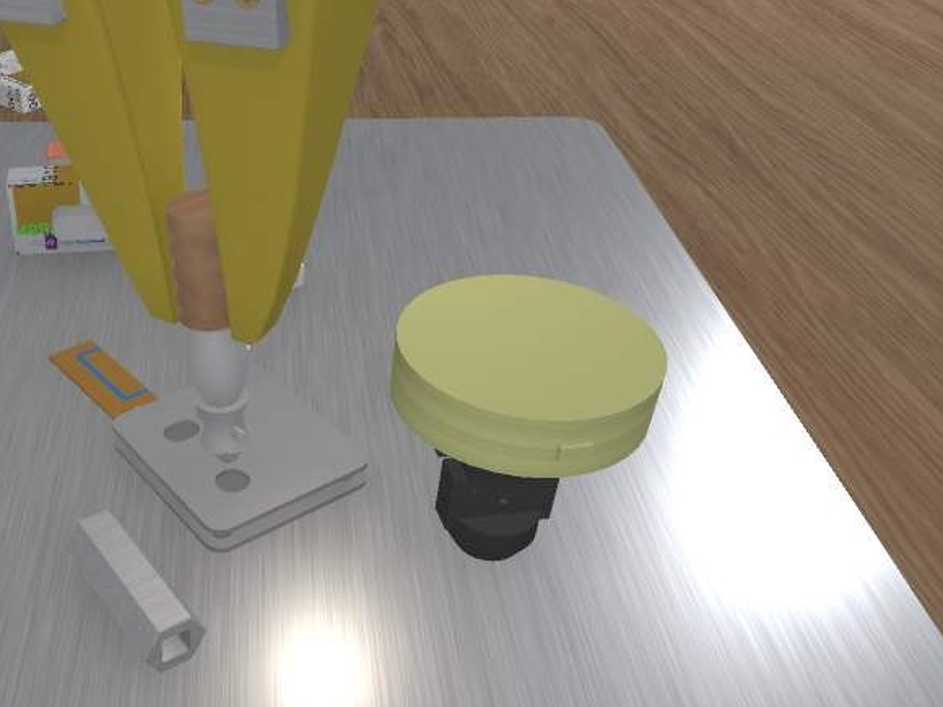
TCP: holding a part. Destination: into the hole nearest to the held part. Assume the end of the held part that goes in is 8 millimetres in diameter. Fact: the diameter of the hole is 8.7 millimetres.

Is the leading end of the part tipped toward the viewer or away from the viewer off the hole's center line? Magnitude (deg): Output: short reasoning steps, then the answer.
If it were straight, the part would be seen about 50° from end-on
It's seen about 50° from end-on
Its tail end leans 50 - 50 = 0°
Final answer: 0 degrees

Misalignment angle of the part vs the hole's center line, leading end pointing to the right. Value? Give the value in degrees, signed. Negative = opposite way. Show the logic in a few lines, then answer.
Leading end at (228, 456)
50 mm back along its center line: (208, 277)
If it were straight, that would be at (227, 276)
The difference has a component of 19.1 px to the left
At about 4.71 px/mm, that's 19.1 / 4.71 = 4.1 mm
Its tail end leans asin(4.1 / 50) = 5° that way, so its leading end points to the right
Final answer: 5

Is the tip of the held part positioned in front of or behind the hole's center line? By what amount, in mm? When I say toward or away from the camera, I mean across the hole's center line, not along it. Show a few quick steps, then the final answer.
Leading end at (228, 456), hole at (232, 480)
Gap along the axis ≈ 8.6 mm
Pushed straight in, it lands at (228, 483)
Its miss has a component of 2.4 px toward the viewer
Scale that way ≈ 2.69 px/mm
Offset = 2.4 / 2.69 = 0.9 mm
Final answer: 0.9 mm in front

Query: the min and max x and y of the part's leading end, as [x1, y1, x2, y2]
[218, 449, 238, 463]

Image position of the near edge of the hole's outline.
(232, 492)

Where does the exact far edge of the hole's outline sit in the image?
(232, 469)
